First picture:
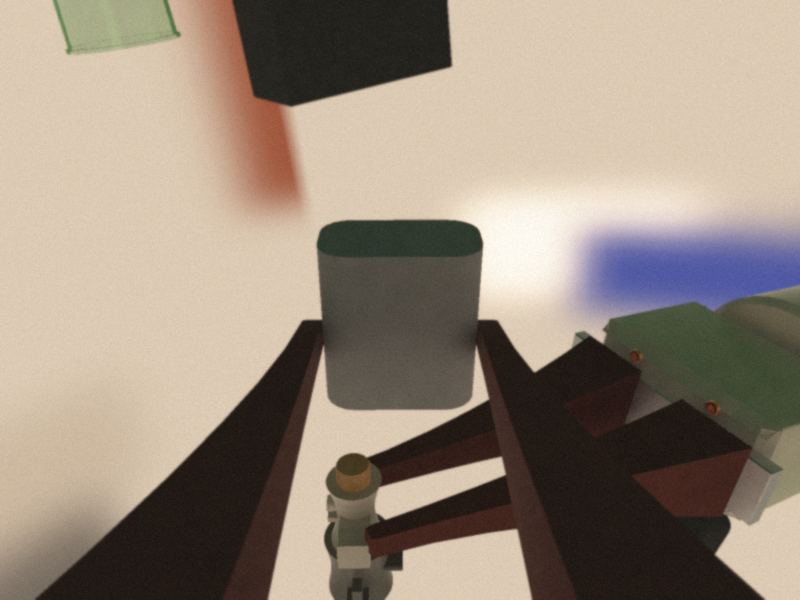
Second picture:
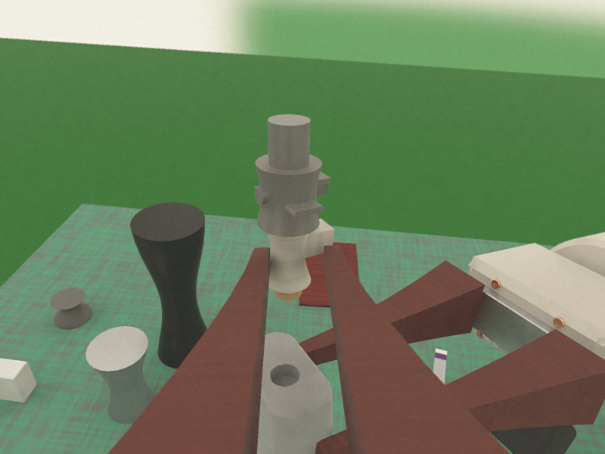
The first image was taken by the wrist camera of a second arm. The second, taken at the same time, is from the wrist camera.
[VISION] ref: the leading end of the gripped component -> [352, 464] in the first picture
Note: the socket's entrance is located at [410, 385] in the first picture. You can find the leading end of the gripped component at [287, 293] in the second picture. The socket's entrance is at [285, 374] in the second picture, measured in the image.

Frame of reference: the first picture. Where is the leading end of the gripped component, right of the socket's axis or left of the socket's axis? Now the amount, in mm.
left, 15.9 mm
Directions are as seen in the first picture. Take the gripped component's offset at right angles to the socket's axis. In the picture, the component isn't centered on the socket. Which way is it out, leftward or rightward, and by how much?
Leftward, 15.9 mm
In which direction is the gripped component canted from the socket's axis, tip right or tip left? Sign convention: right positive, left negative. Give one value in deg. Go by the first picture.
-1
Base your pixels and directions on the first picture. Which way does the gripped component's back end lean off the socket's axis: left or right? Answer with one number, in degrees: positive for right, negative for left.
1
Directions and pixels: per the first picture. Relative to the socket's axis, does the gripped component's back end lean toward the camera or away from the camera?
toward
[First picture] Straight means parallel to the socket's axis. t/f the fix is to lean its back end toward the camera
false
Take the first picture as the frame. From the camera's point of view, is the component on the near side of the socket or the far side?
The near side.
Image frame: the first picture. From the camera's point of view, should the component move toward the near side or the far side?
Toward the far side.
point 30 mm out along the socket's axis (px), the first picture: [409, 466]
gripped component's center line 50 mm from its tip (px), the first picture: [361, 587]
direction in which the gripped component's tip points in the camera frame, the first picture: [-0.02, -0.88, -0.47]
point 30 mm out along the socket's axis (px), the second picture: [281, 299]
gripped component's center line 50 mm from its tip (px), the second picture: [288, 153]
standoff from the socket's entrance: 19.2 mm
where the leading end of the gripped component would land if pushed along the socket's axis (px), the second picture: [289, 336]
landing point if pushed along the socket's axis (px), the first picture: [349, 409]
